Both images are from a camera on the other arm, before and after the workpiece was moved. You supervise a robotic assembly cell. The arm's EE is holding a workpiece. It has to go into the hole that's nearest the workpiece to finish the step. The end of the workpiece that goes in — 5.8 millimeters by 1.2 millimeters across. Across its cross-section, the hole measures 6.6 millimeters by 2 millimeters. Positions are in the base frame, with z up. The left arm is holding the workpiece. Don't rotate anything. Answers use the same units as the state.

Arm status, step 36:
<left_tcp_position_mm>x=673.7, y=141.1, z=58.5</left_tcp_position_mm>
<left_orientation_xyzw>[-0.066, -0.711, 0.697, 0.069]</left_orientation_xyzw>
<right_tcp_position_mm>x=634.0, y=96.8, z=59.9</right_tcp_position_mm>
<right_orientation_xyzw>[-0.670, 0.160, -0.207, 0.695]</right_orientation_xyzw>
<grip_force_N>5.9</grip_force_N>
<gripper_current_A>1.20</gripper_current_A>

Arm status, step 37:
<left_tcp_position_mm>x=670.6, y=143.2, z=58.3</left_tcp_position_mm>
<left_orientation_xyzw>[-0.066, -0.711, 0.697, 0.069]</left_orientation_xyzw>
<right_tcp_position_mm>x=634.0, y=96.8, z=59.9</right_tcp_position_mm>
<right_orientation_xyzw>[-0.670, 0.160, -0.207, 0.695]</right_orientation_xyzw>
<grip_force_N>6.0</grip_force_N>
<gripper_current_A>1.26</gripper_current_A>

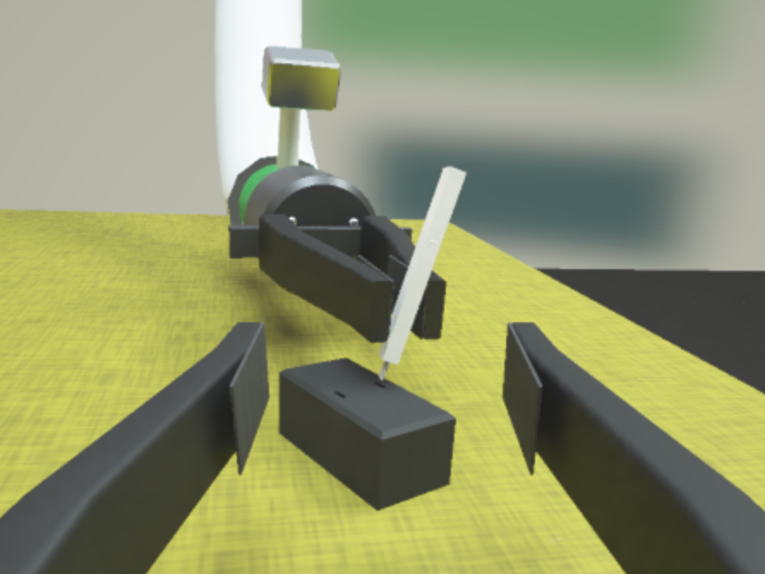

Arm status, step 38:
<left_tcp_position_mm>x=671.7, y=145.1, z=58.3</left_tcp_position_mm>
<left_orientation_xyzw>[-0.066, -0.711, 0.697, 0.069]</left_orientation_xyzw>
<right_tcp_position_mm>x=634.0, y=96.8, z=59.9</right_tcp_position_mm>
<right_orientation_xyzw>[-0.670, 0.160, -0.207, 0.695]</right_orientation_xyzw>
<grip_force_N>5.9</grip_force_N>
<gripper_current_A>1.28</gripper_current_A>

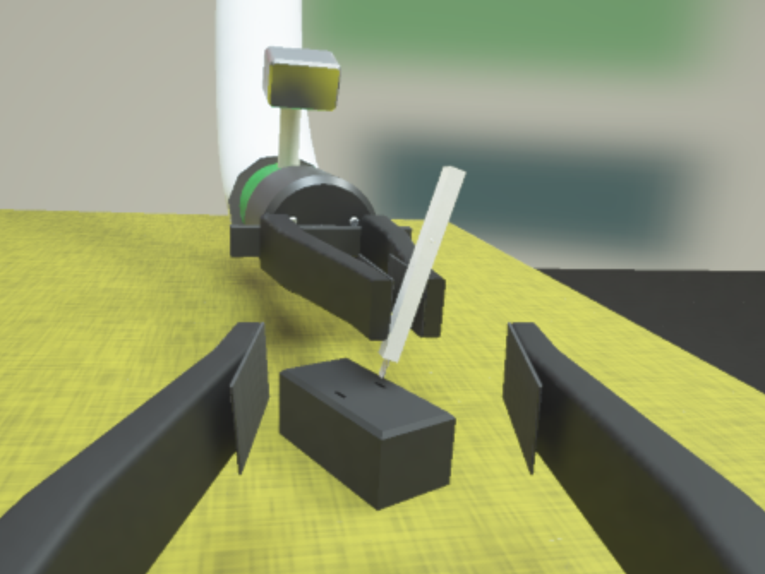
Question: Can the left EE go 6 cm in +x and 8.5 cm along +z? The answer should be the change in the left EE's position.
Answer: x=60.0, y=0.0, z=85.0
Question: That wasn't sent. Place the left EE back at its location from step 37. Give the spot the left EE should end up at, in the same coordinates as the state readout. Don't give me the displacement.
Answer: x=670.6, y=143.2, z=58.3
